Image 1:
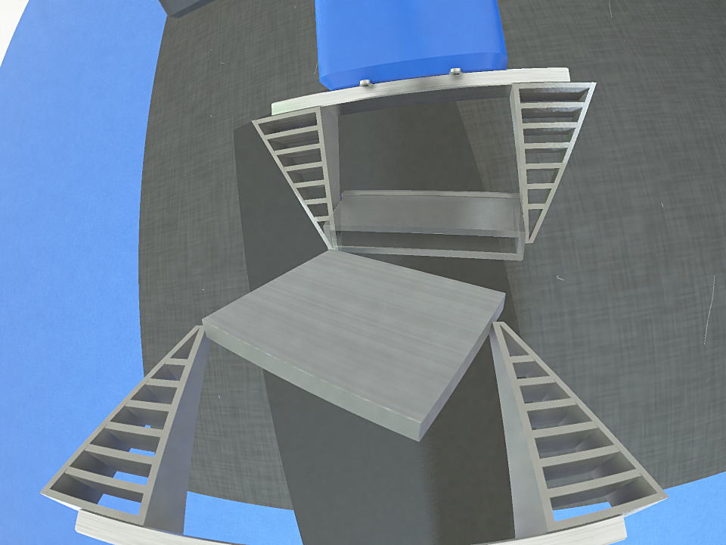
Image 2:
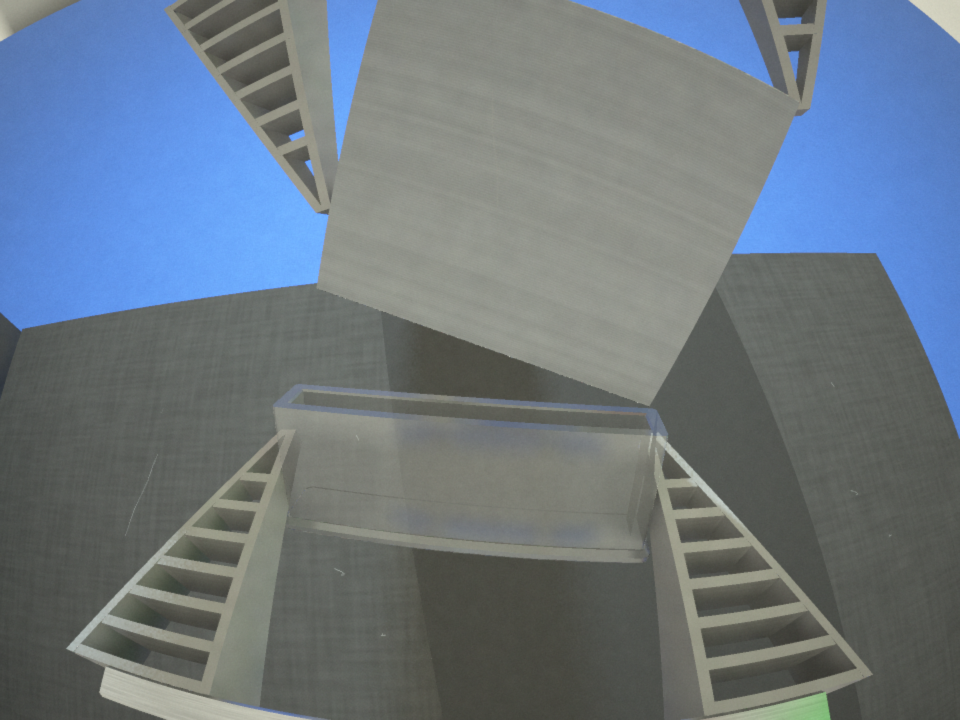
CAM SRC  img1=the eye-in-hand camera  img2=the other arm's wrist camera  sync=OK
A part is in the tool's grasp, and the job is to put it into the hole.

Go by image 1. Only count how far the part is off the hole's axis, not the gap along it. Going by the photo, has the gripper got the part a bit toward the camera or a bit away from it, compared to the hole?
A bit away from the camera, 7 mm.

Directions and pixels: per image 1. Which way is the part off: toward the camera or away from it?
Away from the camera, 7 mm.

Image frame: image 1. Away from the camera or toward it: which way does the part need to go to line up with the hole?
toward

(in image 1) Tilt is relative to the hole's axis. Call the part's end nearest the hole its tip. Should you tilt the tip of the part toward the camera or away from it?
toward

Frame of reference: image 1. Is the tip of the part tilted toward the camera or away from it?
away

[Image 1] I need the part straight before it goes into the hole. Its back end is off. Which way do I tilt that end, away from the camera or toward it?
Away from the camera.

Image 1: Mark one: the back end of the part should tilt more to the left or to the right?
right

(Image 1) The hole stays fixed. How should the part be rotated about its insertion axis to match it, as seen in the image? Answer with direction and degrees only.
counterclockwise 2 degrees

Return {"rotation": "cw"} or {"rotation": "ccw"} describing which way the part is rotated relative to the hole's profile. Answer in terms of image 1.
{"rotation": "cw"}
